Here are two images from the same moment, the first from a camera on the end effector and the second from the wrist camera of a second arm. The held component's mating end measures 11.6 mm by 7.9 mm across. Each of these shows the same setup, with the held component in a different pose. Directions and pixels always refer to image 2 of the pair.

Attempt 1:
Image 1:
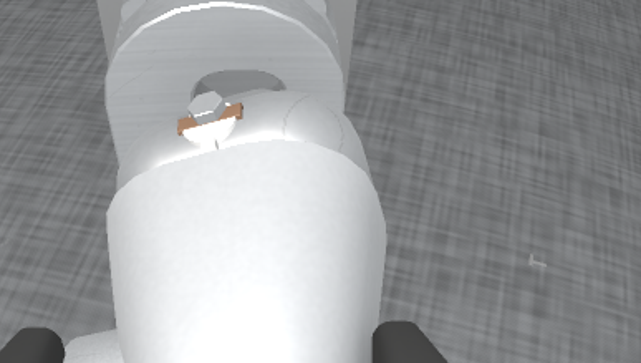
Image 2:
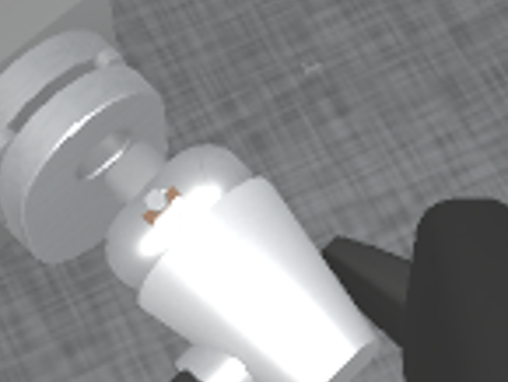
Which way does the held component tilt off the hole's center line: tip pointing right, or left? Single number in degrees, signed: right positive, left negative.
0
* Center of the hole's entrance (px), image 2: (103,154)
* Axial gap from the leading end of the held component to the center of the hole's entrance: 0.4 cm

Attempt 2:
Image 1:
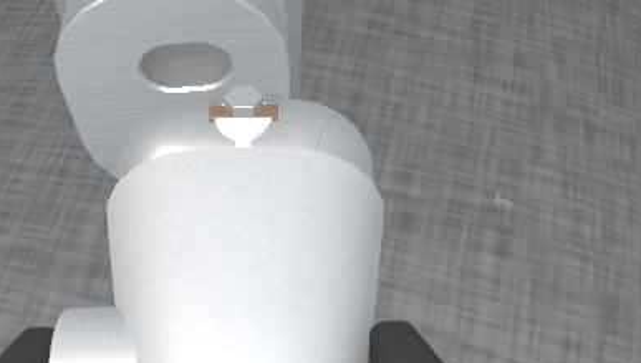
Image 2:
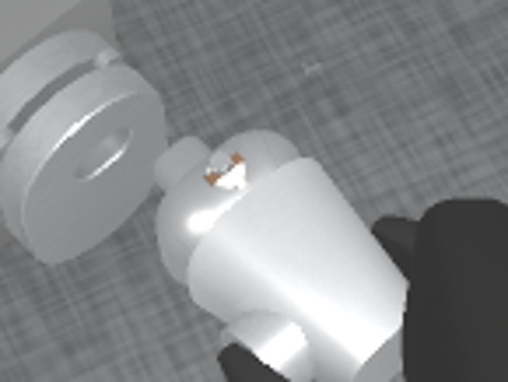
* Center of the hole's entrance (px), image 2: (103,154)
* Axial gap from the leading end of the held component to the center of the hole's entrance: 0.9 cm

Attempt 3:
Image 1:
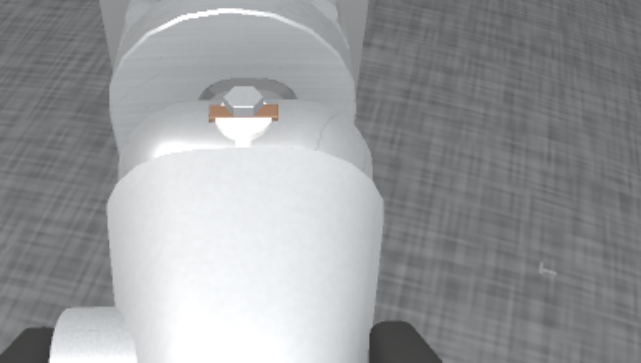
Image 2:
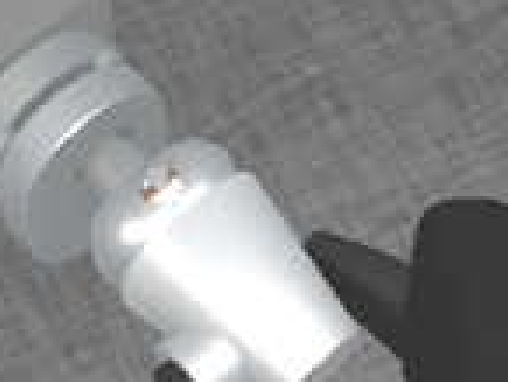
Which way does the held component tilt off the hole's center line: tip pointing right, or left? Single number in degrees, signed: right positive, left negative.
0
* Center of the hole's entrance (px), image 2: (103,154)
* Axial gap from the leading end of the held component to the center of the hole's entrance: 0.1 cm

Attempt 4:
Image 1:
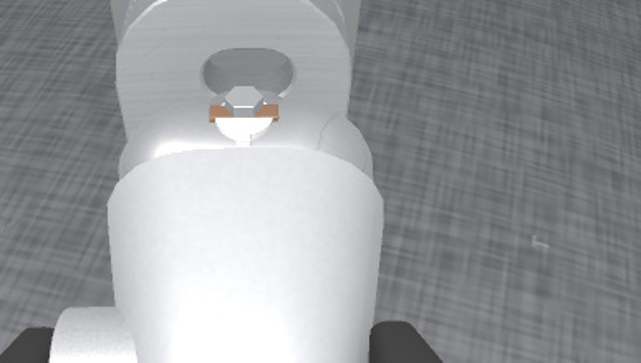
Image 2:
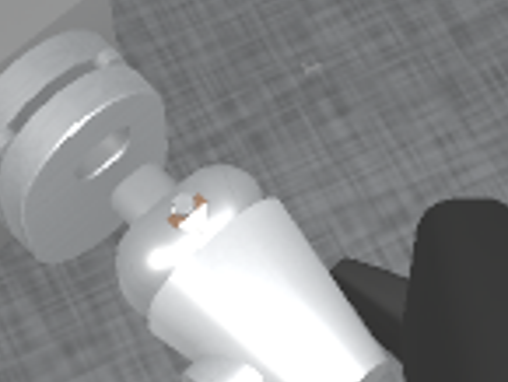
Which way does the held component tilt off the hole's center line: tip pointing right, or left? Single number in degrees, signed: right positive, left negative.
0
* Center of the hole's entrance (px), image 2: (103,154)
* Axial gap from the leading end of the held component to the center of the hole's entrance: 0.8 cm

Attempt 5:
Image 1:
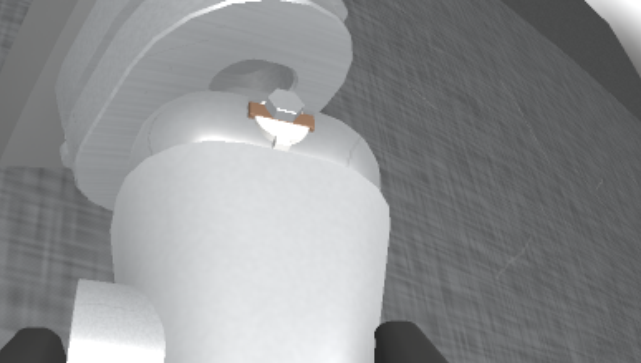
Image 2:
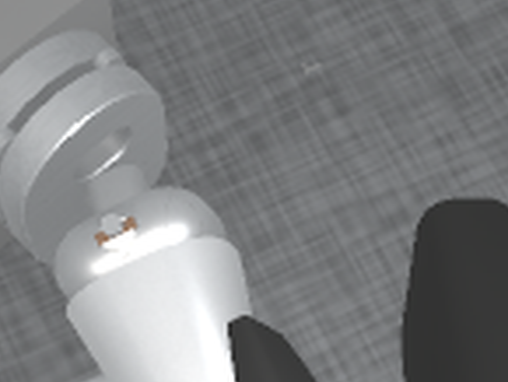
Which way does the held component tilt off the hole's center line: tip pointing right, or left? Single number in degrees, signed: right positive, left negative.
20
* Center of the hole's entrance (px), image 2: (103,154)
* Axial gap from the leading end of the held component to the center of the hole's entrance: 0.5 cm
